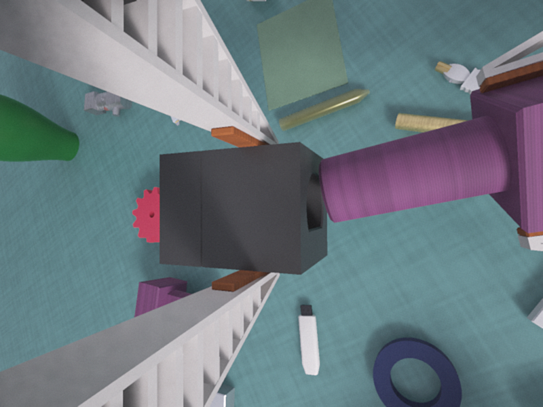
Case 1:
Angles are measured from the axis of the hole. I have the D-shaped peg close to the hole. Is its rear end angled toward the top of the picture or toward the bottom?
Top

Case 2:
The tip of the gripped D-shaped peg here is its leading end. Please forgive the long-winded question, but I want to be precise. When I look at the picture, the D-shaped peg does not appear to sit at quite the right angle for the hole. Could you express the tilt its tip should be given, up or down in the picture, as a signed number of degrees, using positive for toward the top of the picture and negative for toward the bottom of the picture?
+11°

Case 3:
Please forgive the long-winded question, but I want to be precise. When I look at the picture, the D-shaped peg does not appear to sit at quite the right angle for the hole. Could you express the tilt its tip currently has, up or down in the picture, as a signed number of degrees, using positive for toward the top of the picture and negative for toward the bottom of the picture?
-11°

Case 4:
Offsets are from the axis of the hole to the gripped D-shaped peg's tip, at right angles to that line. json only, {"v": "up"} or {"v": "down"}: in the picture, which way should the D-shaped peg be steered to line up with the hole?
{"v": "down"}
